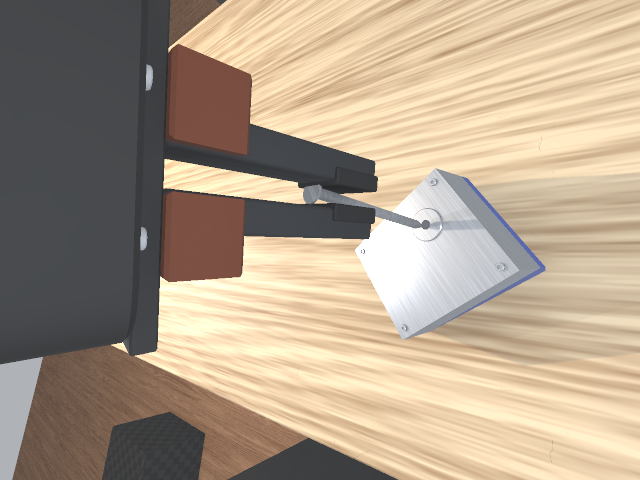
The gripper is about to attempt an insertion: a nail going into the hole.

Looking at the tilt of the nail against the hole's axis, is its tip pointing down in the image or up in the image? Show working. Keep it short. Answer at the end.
Tip at (422, 226)
50 mm back along its center line: (362, 207)
If it were straight, that would be at (361, 221)
The difference has a component of 14.1 px up in the image
At about 2.21 px/mm, that's 14.1 / 2.21 = 6.4 mm
Its tail end leans asin(6.4 / 50) = 7° that way, so its tip points down in the image
Answer: down
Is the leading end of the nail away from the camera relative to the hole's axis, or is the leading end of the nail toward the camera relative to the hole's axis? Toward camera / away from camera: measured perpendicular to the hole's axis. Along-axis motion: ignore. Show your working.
Tip at (422, 226), hole at (425, 224)
Gap along the axis ≈ 0.2 mm
Pushed straight in, it lands at (422, 226)
Its miss has a component of 2.6 px away from the camera
Scale that way ≈ 1.6 px/mm
Offset = 2.6 / 1.6 = 1.6 mm
Answer: away
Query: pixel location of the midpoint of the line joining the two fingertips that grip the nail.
(355, 200)
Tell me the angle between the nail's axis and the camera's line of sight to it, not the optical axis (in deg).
33 degrees
